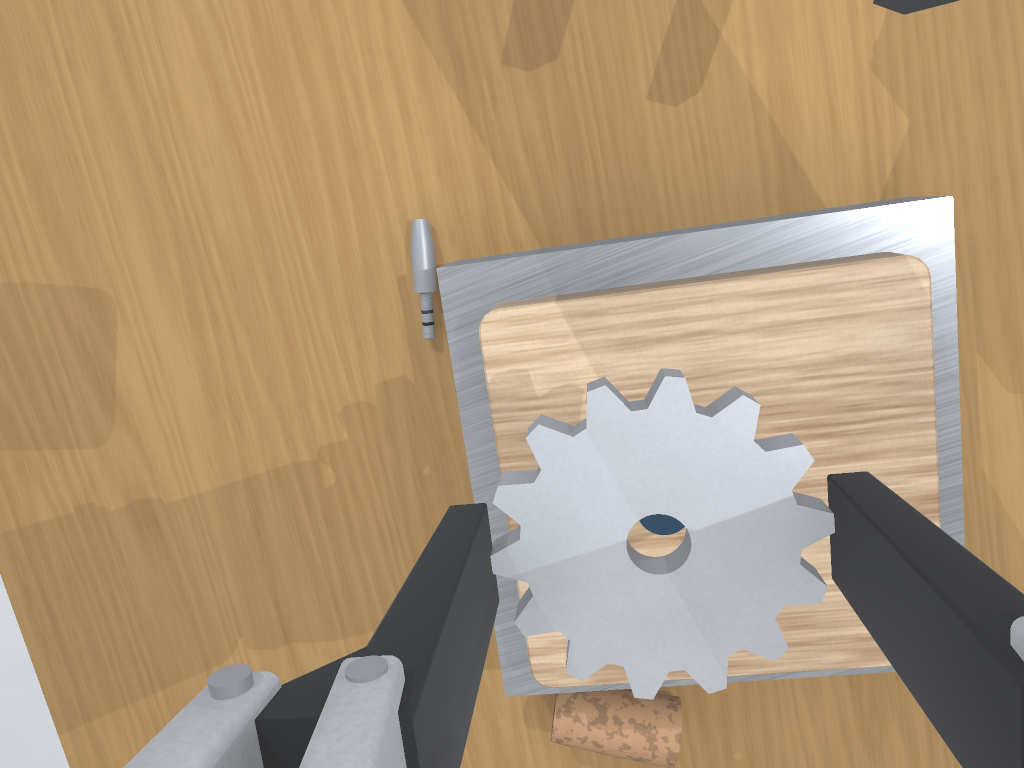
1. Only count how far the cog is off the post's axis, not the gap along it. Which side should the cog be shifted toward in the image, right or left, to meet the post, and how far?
Right, 2 mm
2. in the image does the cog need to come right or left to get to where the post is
right
